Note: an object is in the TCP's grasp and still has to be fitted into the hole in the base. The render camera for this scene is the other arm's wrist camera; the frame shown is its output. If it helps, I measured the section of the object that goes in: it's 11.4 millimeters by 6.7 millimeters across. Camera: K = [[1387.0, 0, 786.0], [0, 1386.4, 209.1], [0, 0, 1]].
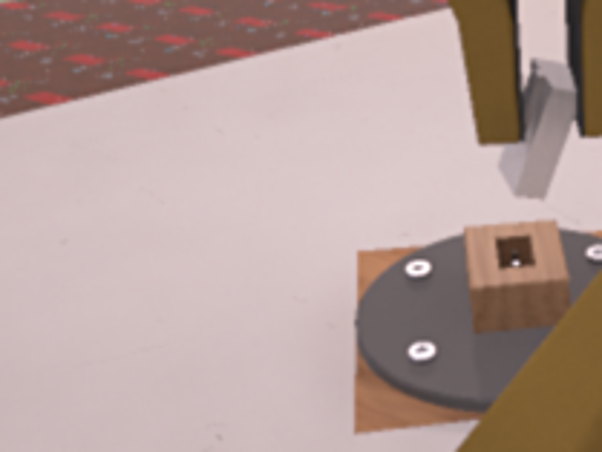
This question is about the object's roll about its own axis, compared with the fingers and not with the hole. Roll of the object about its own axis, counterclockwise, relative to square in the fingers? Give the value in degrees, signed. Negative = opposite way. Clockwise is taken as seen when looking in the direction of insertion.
13

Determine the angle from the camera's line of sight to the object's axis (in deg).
64

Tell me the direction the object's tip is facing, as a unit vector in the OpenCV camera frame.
[-0.38, 0.84, 0.38]

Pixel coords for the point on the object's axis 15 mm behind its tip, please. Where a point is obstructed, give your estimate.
(543, 119)

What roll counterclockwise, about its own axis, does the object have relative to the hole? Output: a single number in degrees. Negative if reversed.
13

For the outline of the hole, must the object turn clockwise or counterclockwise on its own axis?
clockwise

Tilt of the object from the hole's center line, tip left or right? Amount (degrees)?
20 degrees left

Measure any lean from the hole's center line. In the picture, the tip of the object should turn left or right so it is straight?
right

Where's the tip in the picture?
(520, 184)

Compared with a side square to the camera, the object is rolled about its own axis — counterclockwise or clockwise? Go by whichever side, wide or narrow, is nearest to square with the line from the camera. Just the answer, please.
counterclockwise

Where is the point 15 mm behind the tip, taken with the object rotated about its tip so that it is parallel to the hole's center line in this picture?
(516, 117)

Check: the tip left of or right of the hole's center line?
right

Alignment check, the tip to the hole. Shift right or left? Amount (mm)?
1.8 mm left

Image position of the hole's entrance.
(515, 251)

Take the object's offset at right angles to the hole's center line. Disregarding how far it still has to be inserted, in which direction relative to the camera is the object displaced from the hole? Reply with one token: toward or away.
away

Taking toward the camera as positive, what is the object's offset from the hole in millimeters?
-3.2 mm

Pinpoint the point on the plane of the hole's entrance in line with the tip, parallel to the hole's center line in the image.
(523, 243)
